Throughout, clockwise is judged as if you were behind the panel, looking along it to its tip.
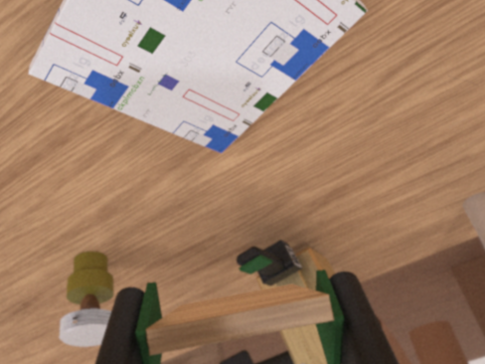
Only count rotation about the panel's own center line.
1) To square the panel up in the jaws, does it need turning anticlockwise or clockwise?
Clockwise
